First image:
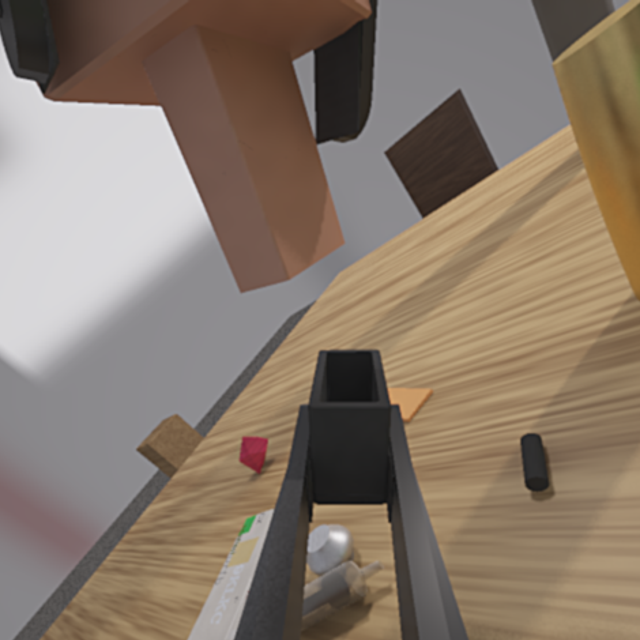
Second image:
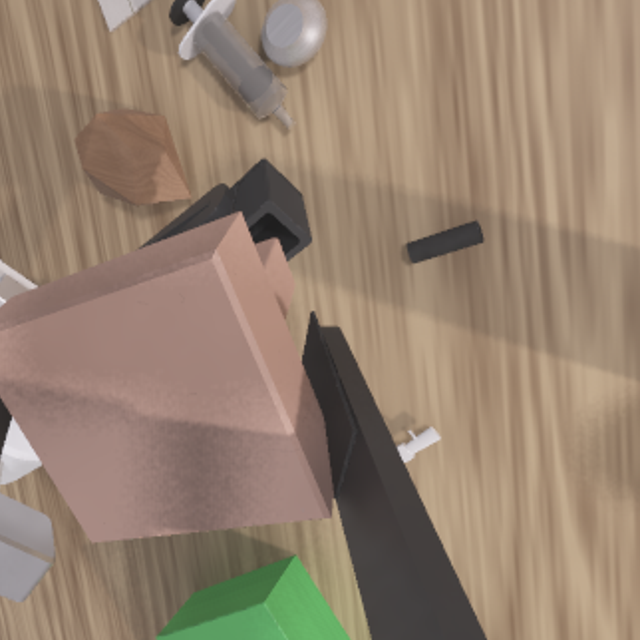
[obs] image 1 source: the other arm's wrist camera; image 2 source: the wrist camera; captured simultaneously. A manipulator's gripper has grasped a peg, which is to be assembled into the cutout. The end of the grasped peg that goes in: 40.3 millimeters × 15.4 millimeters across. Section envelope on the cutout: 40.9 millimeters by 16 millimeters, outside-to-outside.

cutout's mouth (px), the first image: (349, 373)
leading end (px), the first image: (298, 265)
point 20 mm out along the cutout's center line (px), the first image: (349, 307)
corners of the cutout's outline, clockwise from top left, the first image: (326, 351), (372, 351), (380, 402), (319, 402)
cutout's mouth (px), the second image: (239, 265)
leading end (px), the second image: (220, 283)
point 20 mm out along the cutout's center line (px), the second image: (241, 300)
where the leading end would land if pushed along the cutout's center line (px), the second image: (220, 229)
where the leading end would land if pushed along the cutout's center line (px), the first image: (304, 367)
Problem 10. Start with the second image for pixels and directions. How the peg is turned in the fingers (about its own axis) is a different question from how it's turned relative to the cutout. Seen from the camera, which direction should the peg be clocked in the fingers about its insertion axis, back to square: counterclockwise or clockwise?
clockwise
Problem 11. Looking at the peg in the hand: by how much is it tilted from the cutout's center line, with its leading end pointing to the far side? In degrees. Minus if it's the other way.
11
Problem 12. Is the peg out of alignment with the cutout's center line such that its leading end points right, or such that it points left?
right
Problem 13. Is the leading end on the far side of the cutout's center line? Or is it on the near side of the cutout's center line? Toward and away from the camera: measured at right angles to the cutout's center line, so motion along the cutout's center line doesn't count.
near side
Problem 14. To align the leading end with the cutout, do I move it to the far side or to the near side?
far side
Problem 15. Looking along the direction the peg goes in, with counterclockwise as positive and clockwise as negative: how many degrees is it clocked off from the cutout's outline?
-21°
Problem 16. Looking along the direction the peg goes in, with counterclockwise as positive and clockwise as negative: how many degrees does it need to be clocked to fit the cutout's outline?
21°
